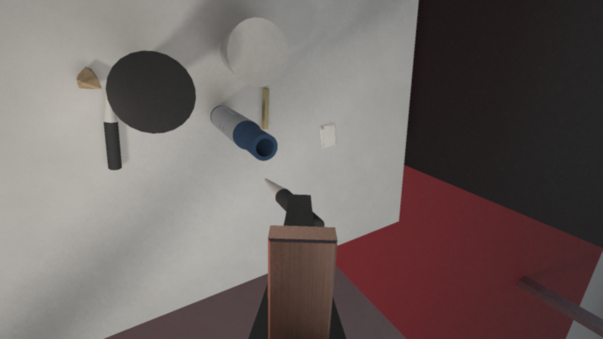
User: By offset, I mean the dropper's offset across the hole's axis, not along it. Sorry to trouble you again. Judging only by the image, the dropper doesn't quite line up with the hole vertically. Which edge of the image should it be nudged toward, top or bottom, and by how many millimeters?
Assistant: Top, 25.0 mm
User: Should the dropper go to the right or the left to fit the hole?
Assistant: It should go to the right.
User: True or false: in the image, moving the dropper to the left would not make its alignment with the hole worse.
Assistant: False
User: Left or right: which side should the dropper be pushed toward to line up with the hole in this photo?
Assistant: right
